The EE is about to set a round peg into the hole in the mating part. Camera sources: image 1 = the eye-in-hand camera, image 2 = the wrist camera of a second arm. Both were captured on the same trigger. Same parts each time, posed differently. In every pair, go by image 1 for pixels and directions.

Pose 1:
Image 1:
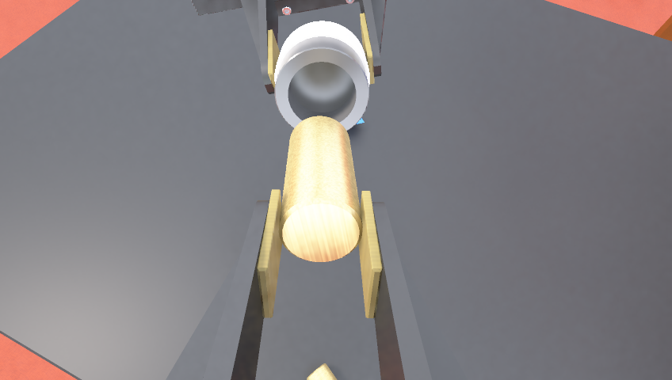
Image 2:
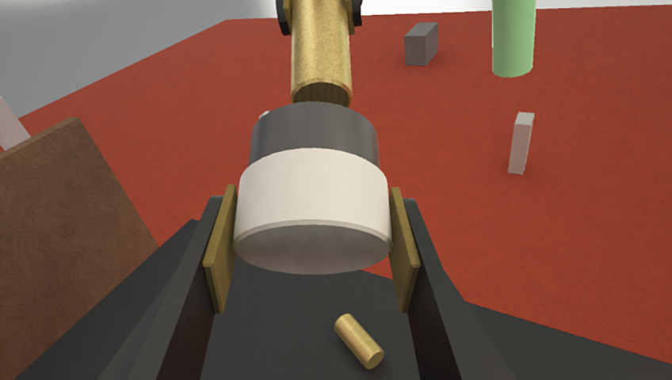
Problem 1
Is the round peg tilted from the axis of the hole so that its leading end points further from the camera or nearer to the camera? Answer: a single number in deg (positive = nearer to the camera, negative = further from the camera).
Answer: -2

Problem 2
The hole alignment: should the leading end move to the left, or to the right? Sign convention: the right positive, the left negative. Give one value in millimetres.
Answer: 0

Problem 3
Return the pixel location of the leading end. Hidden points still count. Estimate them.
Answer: (319, 142)

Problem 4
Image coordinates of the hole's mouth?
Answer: (322, 96)

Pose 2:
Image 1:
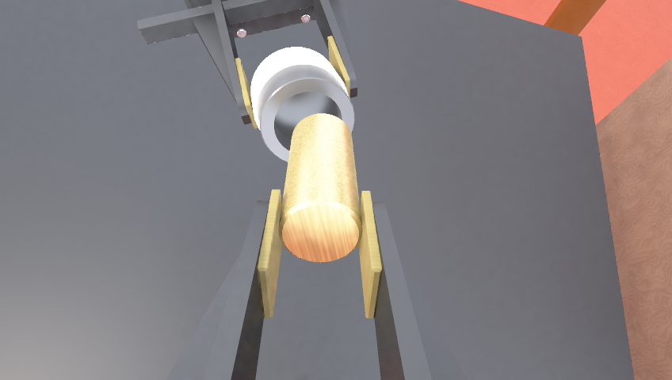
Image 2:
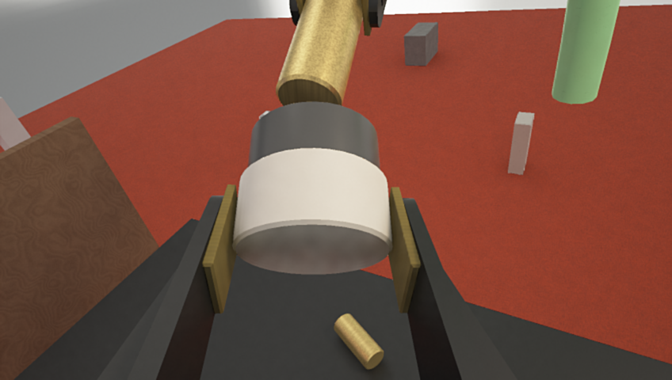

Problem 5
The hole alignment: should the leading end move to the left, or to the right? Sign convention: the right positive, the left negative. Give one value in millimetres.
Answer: -2

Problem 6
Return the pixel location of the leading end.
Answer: (321, 139)

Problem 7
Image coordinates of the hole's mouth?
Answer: (308, 124)

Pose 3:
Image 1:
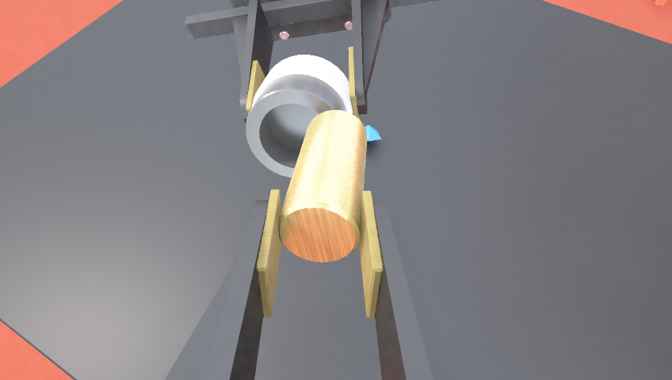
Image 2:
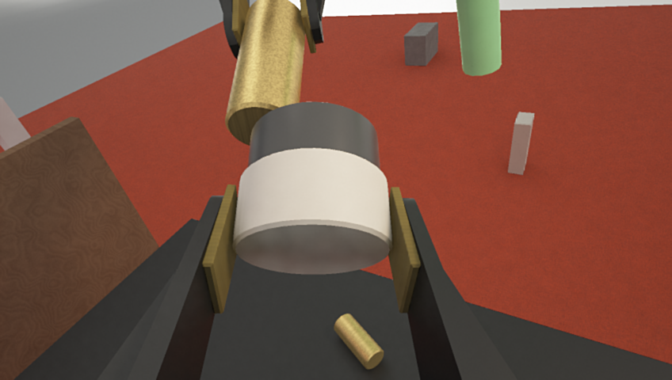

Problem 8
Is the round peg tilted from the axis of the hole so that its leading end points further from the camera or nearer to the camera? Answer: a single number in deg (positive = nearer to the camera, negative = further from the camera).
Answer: 3

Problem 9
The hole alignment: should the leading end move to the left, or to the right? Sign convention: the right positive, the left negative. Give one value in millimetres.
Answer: -14

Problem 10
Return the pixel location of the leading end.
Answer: (337, 136)

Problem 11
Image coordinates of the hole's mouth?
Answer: (295, 137)

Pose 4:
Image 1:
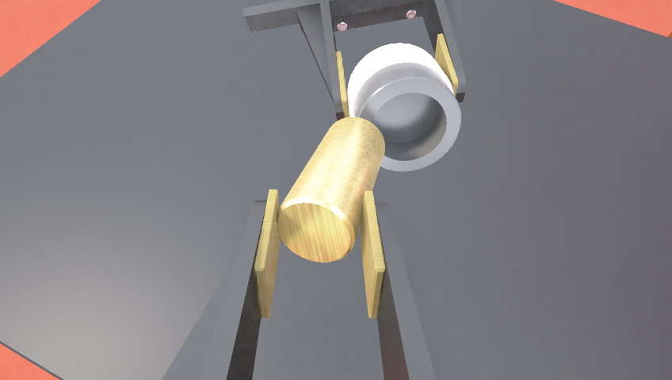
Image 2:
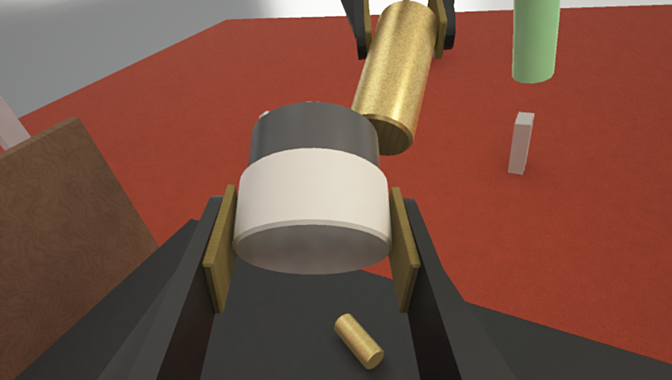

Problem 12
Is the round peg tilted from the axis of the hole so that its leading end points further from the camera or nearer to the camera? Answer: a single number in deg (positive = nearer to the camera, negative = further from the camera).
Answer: -6

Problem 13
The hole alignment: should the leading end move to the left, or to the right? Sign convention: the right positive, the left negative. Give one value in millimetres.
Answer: 18

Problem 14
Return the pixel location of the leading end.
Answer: (355, 143)

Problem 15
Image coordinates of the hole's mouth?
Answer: (408, 128)

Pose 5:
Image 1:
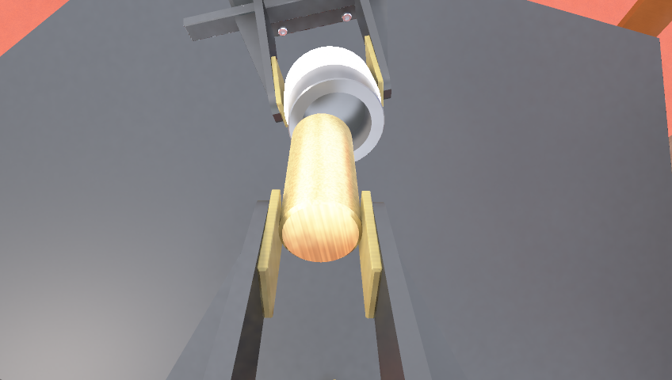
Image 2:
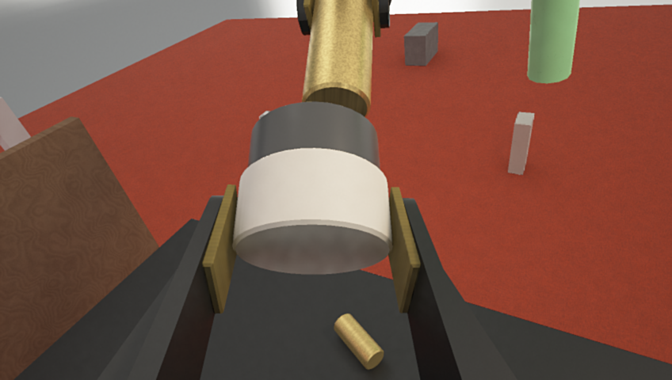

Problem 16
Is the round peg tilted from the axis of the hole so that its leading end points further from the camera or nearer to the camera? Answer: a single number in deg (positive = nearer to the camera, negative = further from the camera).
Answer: -1

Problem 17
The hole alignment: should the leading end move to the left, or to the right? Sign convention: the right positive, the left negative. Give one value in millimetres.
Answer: 6

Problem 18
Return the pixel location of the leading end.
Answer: (321, 139)

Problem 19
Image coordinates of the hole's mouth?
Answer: (336, 125)

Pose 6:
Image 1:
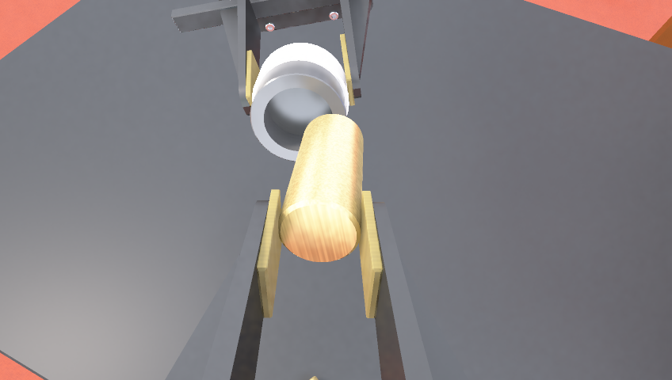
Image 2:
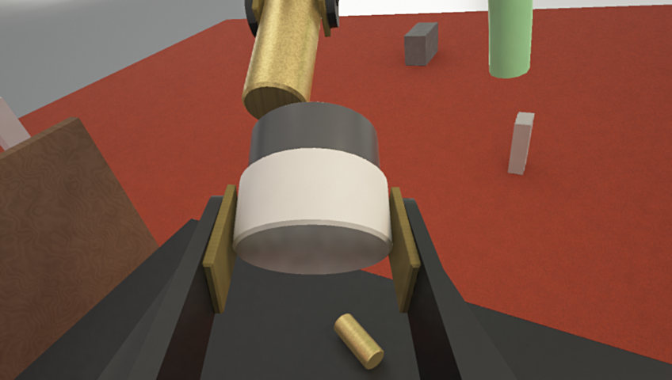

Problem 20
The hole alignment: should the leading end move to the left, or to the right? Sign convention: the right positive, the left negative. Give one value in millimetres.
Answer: -12

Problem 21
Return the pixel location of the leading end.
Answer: (333, 140)

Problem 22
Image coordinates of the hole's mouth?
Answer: (298, 121)
